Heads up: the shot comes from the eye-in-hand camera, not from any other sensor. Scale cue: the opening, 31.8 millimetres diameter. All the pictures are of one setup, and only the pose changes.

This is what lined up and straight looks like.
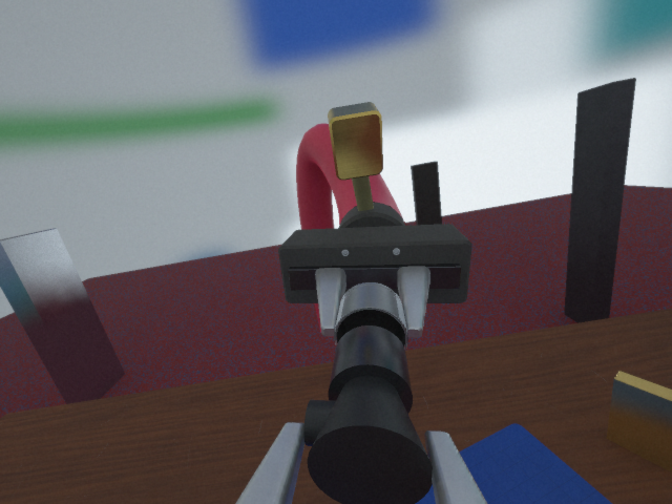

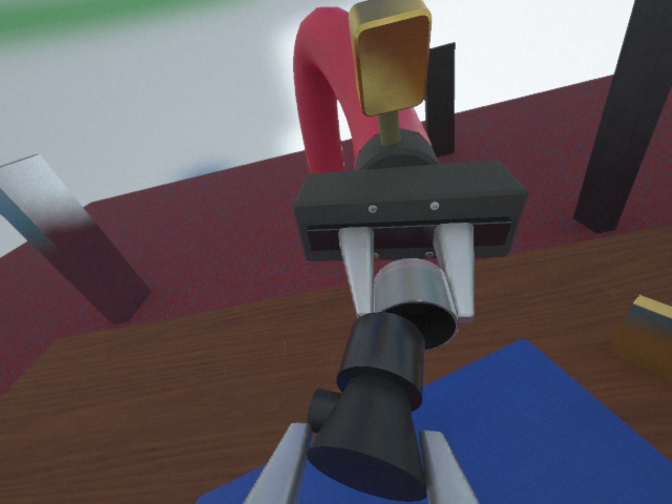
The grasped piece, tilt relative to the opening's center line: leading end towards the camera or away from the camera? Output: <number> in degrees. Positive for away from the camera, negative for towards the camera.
2
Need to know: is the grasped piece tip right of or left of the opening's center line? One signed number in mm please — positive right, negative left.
-11.5
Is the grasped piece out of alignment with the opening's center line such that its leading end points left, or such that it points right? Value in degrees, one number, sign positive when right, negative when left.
9
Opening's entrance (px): (414, 328)
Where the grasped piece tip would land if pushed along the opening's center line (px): (386, 328)
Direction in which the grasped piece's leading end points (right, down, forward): [0.27, -0.59, 0.76]

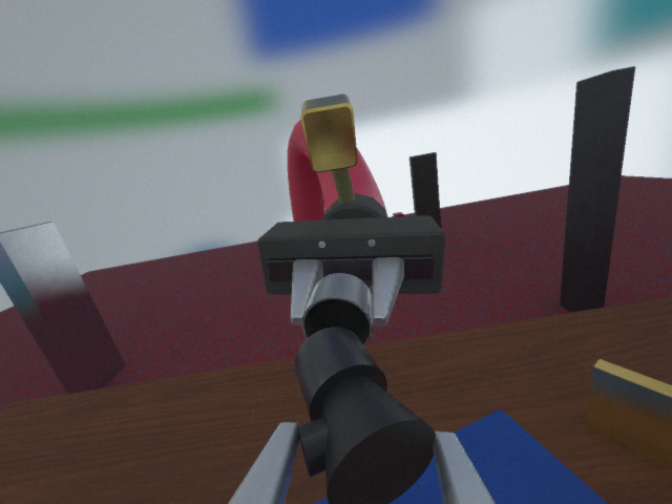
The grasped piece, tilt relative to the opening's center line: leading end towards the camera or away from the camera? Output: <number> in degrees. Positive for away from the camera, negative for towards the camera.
6
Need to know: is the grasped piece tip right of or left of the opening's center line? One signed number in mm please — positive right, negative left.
-1.3
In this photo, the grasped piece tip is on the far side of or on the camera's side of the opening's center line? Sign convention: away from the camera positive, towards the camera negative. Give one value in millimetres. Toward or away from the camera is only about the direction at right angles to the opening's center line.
1.6
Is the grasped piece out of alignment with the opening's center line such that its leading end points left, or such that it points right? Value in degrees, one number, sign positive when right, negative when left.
-27
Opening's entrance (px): (336, 327)
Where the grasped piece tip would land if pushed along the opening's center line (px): (333, 330)
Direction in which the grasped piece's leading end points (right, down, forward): [-0.36, -0.33, 0.87]

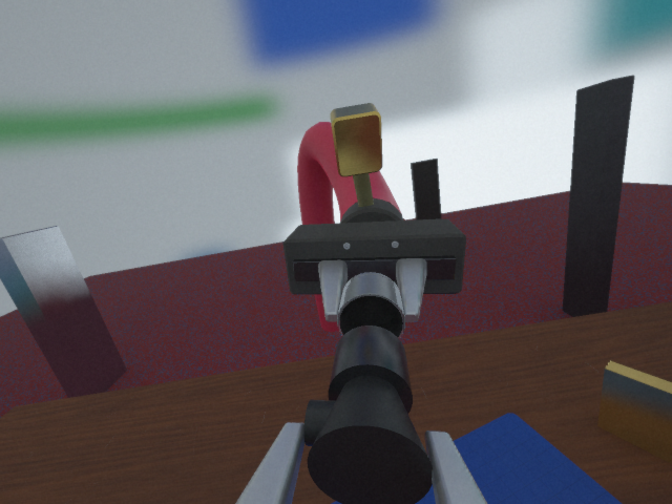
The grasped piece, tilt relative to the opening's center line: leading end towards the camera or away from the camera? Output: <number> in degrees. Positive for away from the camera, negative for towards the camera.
0
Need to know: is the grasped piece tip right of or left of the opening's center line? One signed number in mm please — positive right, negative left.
0.0
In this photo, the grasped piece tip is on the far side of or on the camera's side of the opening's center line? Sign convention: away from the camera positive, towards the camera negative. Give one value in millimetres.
0.1
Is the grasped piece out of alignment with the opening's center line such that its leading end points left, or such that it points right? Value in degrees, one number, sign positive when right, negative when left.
0
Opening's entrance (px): (370, 323)
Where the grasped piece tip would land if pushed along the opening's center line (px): (370, 323)
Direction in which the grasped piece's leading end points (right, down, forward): [0.12, -0.34, 0.93]

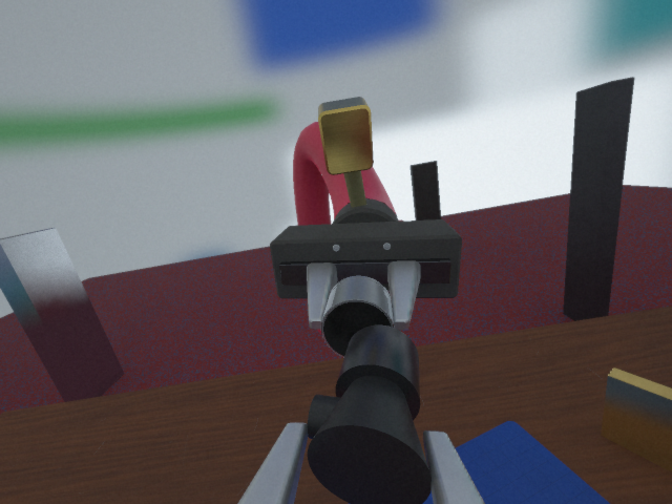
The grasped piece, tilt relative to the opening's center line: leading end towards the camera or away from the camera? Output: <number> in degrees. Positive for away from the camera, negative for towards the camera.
-1
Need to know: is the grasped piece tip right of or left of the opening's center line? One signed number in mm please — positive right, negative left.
11.4
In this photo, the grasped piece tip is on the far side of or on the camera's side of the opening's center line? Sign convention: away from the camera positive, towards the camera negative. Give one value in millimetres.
2.4
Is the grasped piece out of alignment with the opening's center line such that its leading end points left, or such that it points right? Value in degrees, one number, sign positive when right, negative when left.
7
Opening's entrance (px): (357, 331)
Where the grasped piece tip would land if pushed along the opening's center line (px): (381, 337)
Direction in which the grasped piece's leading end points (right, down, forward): [0.24, -0.36, 0.90]

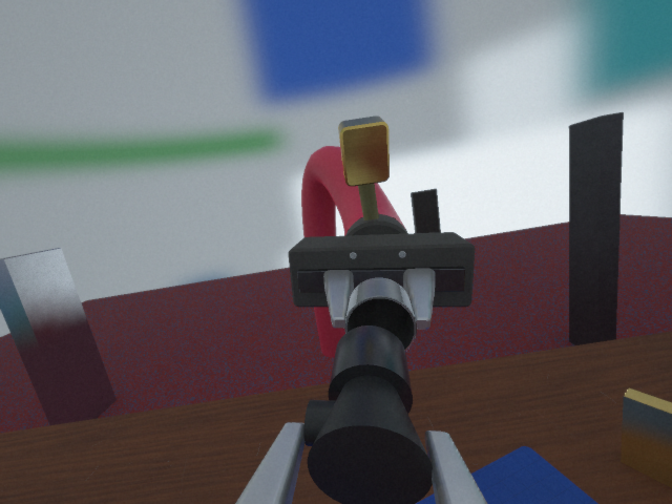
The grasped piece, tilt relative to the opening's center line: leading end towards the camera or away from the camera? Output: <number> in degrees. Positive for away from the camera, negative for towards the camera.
-5
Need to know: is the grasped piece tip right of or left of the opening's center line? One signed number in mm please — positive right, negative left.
-4.6
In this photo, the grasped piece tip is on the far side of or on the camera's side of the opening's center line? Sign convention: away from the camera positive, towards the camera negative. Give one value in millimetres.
3.1
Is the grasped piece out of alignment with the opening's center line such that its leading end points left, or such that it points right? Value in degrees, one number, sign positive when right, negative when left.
0
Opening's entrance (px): (380, 329)
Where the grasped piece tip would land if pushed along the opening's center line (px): (370, 334)
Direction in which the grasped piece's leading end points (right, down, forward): [0.12, -0.34, 0.93]

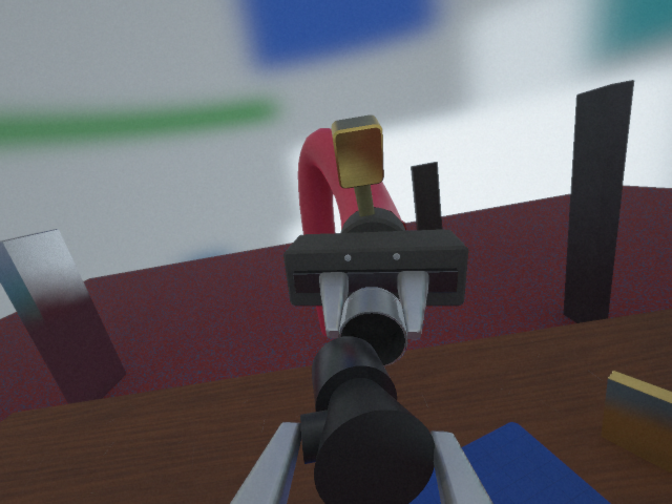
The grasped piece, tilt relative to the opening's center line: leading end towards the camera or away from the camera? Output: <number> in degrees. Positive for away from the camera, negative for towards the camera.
11
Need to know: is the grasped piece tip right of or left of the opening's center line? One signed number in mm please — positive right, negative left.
-11.7
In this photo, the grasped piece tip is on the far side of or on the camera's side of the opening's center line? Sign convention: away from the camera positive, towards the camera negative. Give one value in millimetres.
0.4
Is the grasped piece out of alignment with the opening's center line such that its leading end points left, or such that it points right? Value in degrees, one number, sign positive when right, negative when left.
-15
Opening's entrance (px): (372, 340)
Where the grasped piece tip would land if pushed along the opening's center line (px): (348, 339)
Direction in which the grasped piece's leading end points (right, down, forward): [-0.15, -0.17, 0.97]

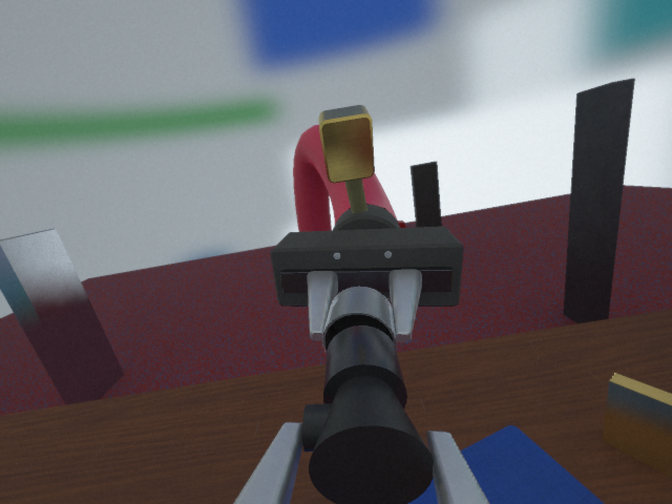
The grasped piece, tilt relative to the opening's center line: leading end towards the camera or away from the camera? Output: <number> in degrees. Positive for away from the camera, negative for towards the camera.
0
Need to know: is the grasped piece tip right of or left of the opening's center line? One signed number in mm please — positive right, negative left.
1.4
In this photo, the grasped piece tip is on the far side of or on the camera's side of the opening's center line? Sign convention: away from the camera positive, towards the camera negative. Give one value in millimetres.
-1.5
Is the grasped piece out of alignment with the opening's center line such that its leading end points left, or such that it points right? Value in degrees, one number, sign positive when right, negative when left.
-5
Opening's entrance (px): (358, 344)
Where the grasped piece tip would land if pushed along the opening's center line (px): (361, 341)
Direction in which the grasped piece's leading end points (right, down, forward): [0.03, -0.34, 0.94]
